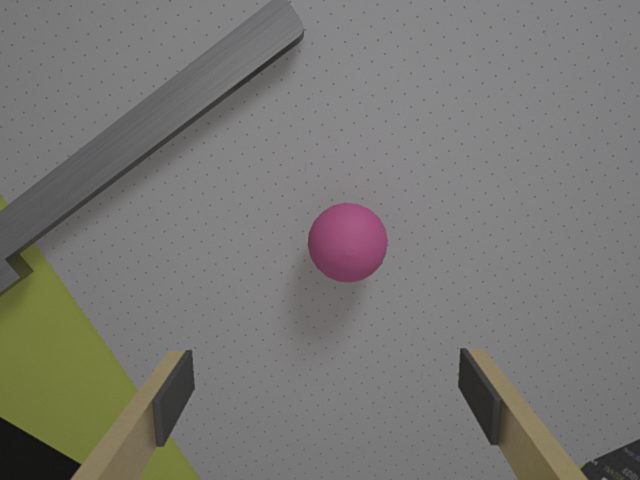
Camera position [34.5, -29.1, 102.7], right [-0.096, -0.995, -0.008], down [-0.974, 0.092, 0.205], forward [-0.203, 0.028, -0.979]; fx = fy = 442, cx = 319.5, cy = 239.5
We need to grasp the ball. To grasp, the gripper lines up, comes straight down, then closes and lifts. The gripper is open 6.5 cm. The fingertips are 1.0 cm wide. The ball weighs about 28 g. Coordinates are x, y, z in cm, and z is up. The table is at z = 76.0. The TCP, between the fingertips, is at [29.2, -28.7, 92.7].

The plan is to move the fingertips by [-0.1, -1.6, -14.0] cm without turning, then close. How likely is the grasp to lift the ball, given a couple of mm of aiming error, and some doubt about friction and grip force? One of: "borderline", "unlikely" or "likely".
likely

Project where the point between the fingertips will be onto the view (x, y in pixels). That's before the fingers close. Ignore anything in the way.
[352, 244]

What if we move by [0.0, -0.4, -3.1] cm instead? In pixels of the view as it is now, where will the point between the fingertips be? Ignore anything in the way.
[337, 318]

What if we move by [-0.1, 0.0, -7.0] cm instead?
[325, 284]

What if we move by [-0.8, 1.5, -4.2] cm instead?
[285, 334]

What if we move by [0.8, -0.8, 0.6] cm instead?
[357, 345]

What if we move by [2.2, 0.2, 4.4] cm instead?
[301, 380]

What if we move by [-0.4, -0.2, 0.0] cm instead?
[333, 382]

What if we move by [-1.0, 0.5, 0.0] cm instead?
[310, 404]

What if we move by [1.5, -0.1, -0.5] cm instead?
[323, 302]
